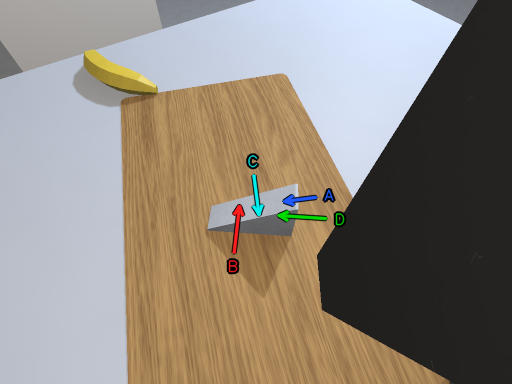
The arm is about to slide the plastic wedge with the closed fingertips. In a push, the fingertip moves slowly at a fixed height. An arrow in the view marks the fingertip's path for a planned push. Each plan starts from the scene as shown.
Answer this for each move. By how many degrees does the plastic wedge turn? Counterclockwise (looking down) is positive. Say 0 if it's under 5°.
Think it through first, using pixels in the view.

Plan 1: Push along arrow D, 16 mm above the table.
Center of mass: [262, 213]
Path: [325, 218] to [279, 215]
Looking along the push, its line passes 1 mm left of the center of mass.
That leaves almost no lever to turn it.
Answer: 0

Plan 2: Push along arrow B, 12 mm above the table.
Center of mass: [262, 213]
Path: [234, 252] to [239, 206]
Looking along the push, its line passes 20 mm left of the center of mass.
Pushing on the left turns it clockwise.
Answer: -40
